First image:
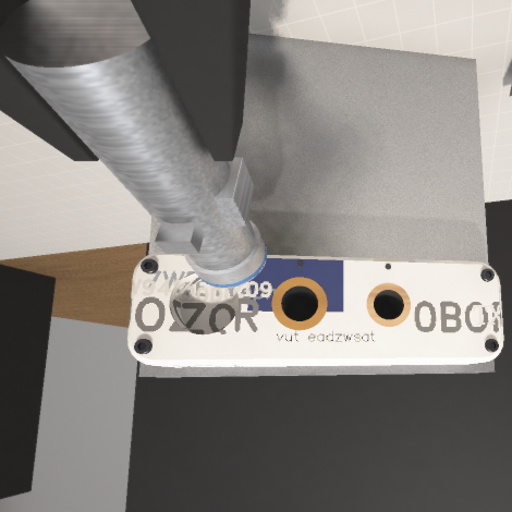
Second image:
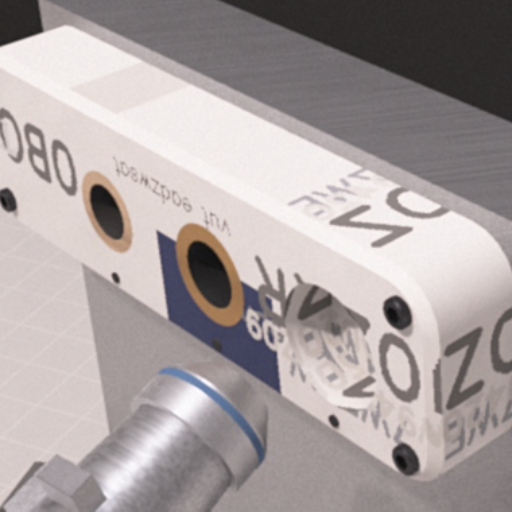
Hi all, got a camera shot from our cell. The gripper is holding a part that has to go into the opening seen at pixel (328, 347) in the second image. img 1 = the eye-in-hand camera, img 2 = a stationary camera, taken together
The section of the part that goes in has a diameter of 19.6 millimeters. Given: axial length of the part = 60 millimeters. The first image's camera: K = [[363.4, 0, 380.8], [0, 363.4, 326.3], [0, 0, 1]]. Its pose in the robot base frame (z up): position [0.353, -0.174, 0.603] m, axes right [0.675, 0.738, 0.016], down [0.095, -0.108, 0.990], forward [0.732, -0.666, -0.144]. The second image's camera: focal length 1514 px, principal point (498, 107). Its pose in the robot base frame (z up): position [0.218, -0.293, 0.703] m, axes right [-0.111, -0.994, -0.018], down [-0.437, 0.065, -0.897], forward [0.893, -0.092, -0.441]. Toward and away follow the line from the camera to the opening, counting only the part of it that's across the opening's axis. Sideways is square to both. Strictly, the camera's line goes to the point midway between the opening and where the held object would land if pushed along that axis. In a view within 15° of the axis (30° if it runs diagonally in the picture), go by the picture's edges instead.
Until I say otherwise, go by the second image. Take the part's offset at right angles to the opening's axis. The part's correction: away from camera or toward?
Toward the camera.
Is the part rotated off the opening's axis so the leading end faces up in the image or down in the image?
Up
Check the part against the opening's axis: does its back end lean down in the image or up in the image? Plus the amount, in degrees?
Down, 18°
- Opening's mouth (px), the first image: (204, 302)
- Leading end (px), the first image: (237, 268)
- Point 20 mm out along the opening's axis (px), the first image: (177, 285)
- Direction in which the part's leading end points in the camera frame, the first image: [0.00, 0.44, 0.90]
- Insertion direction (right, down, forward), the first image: [-0.14, 0.14, 0.98]
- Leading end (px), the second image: (235, 389)
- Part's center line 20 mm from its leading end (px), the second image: (140, 494)
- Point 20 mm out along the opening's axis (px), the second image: (213, 412)
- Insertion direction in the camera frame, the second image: [0.70, -0.33, 0.64]
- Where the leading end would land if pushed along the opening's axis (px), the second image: (283, 363)
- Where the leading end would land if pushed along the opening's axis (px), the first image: (244, 276)
